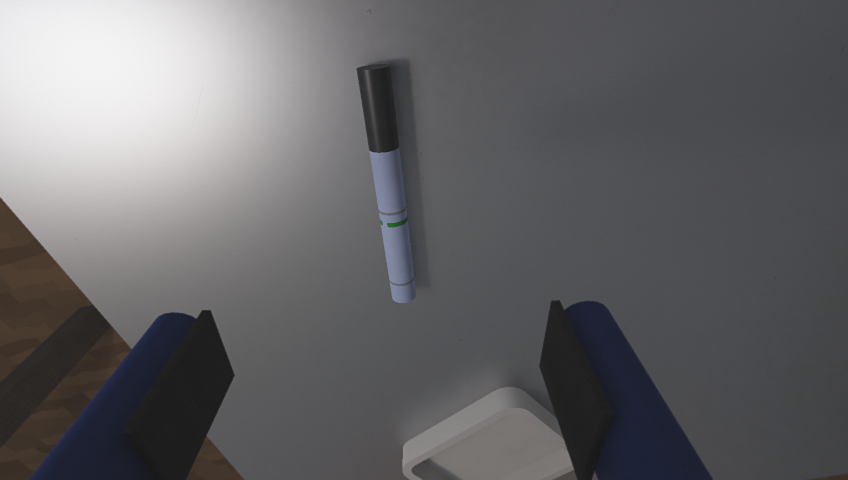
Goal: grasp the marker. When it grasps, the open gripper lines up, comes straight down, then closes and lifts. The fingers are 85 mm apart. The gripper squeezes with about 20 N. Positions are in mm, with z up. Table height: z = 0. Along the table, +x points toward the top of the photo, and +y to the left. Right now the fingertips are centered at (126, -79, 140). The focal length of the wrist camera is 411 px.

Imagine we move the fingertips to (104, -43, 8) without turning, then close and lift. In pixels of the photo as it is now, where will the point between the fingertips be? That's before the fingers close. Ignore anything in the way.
(338, 199)

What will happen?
It's held firmly, and lifts cleanly.

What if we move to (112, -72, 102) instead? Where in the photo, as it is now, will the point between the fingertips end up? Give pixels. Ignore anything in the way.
(374, 291)

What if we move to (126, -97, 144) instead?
(456, 348)

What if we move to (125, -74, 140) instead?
(367, 340)

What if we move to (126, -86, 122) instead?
(412, 295)
